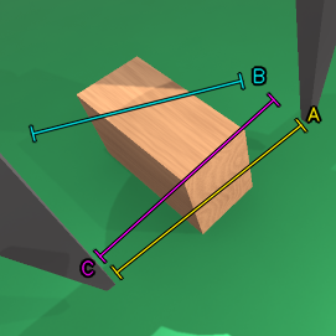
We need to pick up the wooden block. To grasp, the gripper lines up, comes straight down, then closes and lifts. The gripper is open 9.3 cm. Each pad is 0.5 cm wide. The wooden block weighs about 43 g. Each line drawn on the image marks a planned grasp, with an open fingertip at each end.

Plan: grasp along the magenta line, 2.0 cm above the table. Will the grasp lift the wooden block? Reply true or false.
true
